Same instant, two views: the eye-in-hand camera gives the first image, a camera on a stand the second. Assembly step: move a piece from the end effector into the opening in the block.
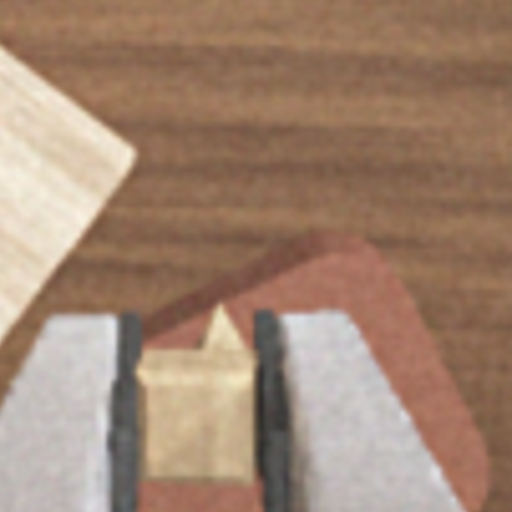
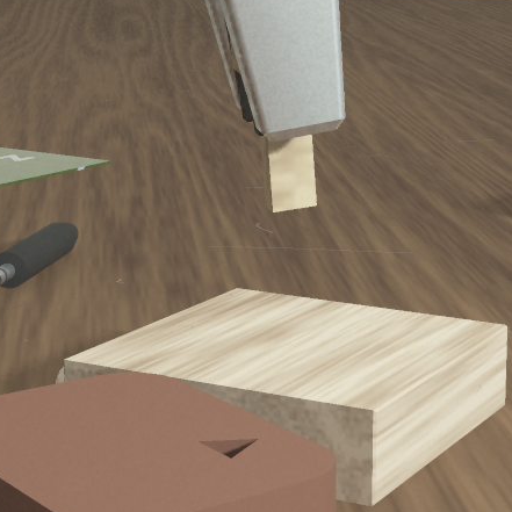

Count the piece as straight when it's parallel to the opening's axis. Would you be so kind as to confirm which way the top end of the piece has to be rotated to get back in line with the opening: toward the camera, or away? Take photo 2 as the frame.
Toward
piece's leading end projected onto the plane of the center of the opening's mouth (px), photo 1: (215, 291)
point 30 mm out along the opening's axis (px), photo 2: (227, 223)
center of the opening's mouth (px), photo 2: (229, 446)
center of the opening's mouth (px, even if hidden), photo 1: (287, 362)
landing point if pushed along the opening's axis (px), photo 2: (285, 421)

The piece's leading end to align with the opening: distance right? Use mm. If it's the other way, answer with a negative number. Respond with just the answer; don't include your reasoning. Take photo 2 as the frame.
-7.5

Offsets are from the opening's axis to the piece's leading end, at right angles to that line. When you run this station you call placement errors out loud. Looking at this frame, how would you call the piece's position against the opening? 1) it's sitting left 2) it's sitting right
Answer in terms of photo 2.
2

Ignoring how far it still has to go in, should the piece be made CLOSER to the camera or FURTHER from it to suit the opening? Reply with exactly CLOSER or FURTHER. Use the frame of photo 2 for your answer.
CLOSER

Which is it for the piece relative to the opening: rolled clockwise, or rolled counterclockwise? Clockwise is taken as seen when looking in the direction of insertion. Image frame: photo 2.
clockwise
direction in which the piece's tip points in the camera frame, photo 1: [0.11, -0.25, 0.96]
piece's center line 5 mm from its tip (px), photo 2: (282, 171)
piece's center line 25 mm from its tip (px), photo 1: (196, 424)
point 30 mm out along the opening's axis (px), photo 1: (303, 428)

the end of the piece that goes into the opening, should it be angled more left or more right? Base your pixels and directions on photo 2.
left
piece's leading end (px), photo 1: (219, 346)
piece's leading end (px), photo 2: (285, 208)

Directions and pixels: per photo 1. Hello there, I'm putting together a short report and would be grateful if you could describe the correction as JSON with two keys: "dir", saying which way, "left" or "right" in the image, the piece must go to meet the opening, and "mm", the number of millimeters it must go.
{"dir": "right", "mm": 8.6}

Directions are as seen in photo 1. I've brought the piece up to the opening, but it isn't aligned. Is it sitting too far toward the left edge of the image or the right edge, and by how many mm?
The left edge, 8.6 mm
